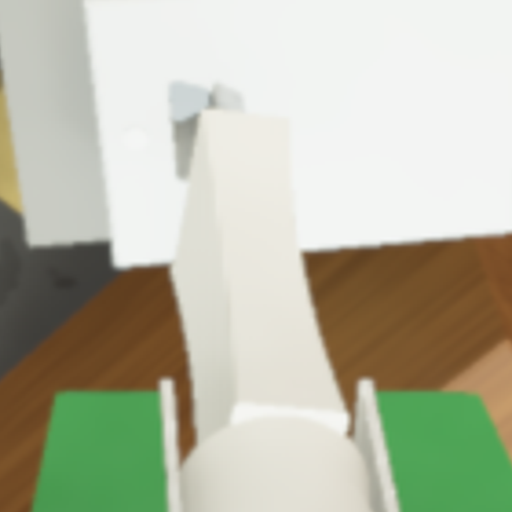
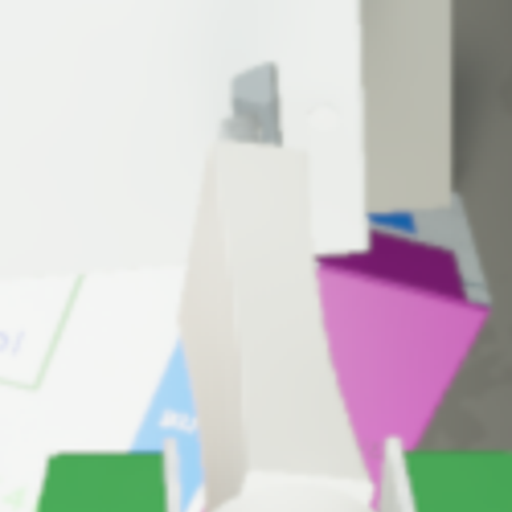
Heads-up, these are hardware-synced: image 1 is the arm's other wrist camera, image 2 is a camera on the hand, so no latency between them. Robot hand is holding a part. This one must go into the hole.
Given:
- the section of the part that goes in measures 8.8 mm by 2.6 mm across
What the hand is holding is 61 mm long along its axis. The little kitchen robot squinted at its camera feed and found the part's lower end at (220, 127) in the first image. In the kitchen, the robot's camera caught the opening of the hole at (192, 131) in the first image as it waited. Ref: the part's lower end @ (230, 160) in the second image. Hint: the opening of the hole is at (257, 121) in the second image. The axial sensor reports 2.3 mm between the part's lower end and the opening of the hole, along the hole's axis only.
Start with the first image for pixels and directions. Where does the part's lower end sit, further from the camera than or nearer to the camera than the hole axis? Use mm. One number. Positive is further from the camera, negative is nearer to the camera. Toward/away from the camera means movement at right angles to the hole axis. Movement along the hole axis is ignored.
-1.5
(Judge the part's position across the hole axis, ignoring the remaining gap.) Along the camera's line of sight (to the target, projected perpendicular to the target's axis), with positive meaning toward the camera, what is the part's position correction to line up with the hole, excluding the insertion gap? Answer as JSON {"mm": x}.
{"mm": -1.5}
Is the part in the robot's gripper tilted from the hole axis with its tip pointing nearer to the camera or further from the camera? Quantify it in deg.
nearer, 1.1°
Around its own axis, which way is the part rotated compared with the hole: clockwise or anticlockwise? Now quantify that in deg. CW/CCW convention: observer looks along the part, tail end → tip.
clockwise, 13.0°
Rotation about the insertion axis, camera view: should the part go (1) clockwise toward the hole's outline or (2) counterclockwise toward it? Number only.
2
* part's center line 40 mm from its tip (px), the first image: (268, 496)
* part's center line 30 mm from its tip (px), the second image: (267, 448)
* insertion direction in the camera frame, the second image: [0.00, -0.55, 0.84]
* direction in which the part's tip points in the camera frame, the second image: [0.00, -0.53, 0.85]
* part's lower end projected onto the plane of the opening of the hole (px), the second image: (228, 142)
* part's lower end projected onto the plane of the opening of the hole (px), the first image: (218, 112)
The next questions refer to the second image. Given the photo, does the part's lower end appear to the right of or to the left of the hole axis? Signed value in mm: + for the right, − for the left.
-2.2
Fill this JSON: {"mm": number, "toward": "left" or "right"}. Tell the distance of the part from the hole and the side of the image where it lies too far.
{"mm": 2.2, "toward": "left"}
